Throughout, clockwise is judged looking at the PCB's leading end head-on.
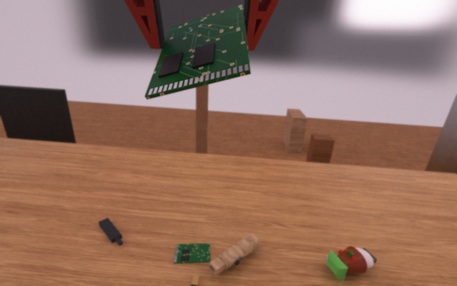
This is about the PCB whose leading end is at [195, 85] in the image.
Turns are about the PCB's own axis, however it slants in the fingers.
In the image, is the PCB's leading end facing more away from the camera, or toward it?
toward

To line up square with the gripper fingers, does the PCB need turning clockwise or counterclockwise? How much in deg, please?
clockwise, 20°

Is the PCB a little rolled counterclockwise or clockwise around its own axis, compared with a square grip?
counterclockwise
